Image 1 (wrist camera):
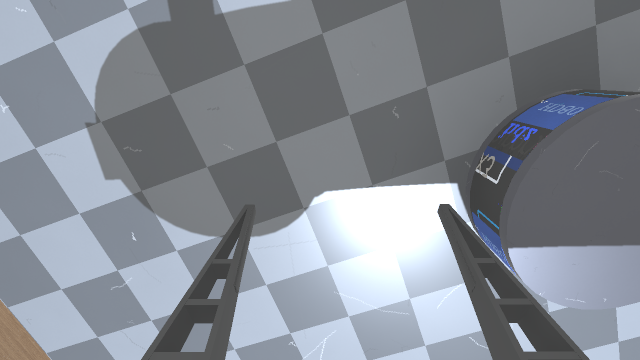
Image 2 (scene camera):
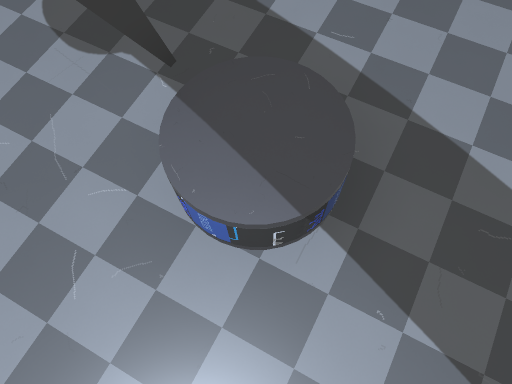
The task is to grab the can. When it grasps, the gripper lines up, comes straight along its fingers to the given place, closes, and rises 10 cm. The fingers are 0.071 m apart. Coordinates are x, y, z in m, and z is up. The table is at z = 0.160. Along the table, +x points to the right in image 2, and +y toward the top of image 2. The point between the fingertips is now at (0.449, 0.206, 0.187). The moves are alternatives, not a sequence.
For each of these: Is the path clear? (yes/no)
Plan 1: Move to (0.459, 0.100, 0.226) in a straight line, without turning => yes
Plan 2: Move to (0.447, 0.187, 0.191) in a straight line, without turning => yes
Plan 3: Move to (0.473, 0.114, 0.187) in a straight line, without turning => no
